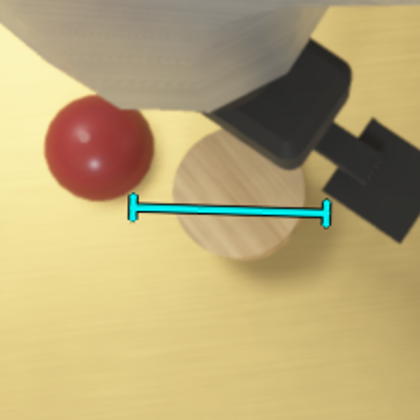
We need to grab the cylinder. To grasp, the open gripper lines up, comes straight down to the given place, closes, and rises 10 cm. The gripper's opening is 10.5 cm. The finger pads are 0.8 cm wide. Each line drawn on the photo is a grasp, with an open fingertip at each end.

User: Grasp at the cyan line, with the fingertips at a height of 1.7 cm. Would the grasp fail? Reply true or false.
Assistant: false
